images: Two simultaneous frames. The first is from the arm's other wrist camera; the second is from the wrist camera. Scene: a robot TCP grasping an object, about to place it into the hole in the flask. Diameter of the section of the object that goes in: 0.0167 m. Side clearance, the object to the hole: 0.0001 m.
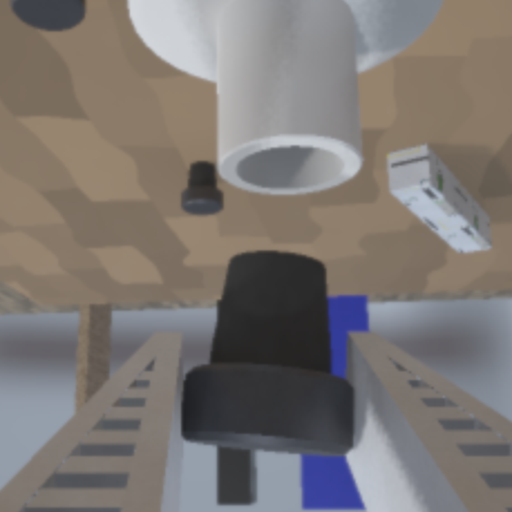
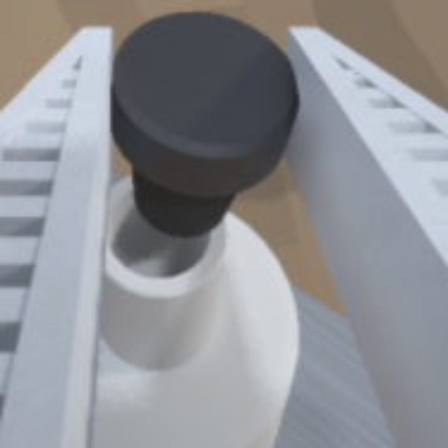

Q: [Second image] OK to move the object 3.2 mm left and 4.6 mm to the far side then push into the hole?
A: Not yet. Swing the object's back end 5° left, pivoting on its tip. Then make that move, and push it straight in.
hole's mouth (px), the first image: (289, 169)
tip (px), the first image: (277, 265)
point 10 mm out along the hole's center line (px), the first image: (291, 229)
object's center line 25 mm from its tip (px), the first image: (264, 444)
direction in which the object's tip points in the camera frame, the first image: [0.09, -0.96, 0.28]
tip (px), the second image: (181, 193)
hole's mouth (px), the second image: (158, 228)
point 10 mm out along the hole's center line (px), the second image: (159, 192)
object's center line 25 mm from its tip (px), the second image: (206, 75)
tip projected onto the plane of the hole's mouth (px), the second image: (177, 256)
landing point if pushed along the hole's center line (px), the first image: (274, 156)
